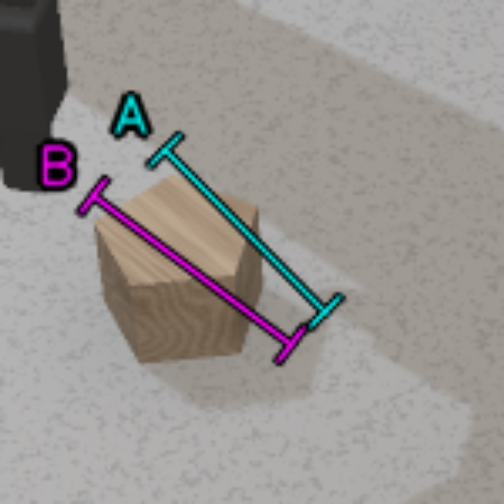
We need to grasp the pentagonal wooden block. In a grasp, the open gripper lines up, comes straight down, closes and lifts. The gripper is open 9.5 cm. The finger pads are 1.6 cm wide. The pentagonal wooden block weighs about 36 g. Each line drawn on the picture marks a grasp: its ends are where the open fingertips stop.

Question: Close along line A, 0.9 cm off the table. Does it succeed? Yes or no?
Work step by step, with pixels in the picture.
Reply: Open fingertips: [165, 150] and [325, 312]
Way in: clear.
The fingers overlap it by 2.5 cm from their tips.
They only catch its edge, so the first finger pushes it aside.
Answer: No
